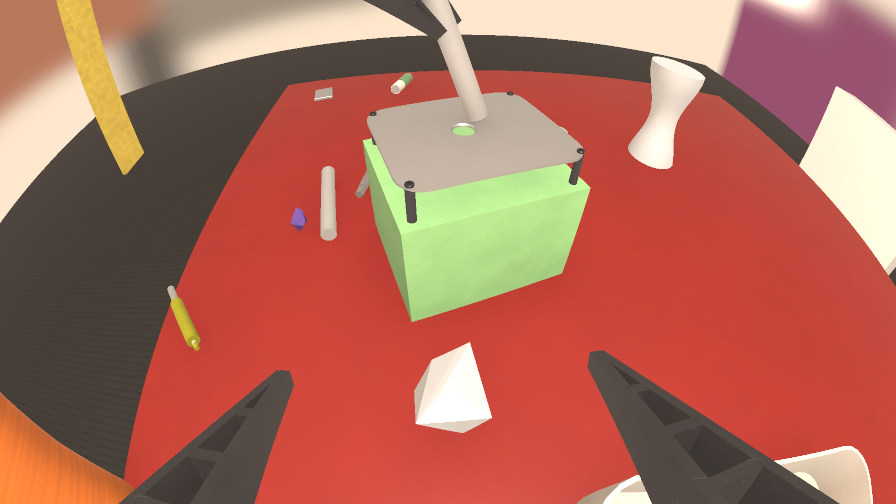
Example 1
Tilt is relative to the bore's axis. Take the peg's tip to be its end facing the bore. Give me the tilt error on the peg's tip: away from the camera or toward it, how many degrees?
Away from the camera, 2°
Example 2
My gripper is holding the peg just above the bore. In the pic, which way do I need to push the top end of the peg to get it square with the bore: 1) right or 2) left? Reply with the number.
1
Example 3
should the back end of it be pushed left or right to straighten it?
right
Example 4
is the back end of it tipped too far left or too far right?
left
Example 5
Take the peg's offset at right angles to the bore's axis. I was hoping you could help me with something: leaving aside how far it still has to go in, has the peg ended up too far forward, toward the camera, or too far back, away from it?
back
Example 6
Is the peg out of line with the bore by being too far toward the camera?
No
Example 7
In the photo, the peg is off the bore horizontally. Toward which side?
The right side
